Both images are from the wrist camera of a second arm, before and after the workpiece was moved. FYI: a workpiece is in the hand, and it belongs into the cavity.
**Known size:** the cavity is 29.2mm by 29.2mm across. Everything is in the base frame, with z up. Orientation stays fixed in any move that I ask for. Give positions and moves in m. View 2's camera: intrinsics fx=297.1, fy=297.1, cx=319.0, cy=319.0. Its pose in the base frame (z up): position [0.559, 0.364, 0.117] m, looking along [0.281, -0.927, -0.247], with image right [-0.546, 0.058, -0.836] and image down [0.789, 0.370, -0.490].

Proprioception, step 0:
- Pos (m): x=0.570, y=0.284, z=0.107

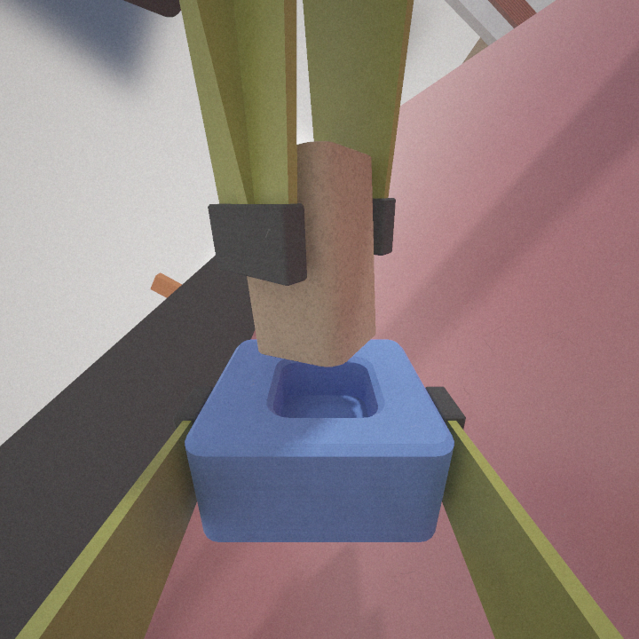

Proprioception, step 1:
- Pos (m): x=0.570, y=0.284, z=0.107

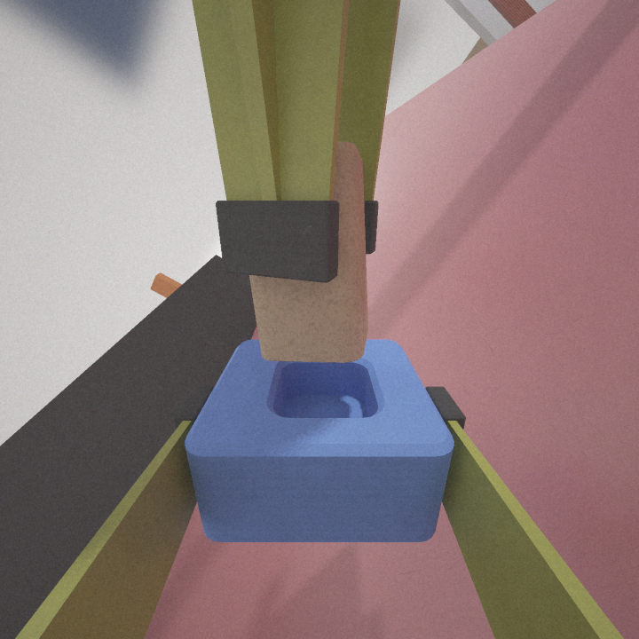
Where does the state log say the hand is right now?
x=0.570, y=0.284, z=0.107
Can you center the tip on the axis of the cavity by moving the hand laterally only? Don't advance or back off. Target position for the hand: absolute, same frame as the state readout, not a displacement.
x=0.569, y=0.285, z=0.105
